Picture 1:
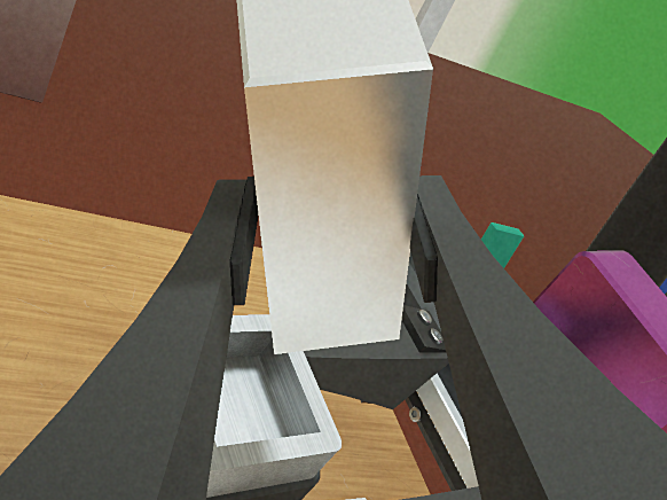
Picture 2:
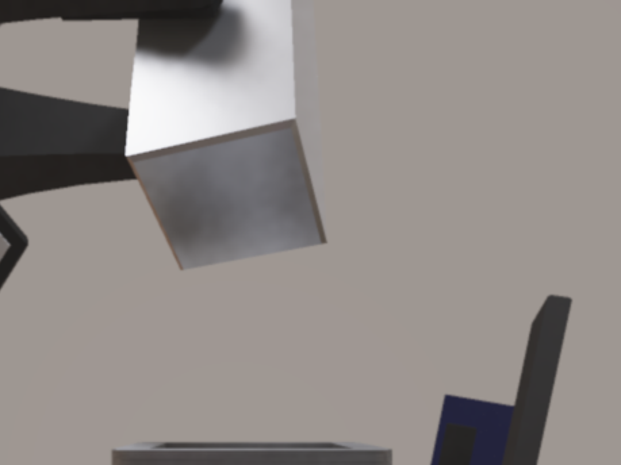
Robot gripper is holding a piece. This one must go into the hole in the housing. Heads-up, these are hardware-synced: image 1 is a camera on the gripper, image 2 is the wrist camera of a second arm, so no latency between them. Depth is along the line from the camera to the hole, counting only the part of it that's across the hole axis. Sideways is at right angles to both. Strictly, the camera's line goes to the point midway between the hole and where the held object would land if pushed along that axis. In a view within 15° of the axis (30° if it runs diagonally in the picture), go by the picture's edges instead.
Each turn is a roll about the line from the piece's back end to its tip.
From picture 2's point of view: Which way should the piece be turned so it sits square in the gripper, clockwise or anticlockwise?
Anticlockwise

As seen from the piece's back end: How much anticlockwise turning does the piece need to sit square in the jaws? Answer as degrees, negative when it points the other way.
-6
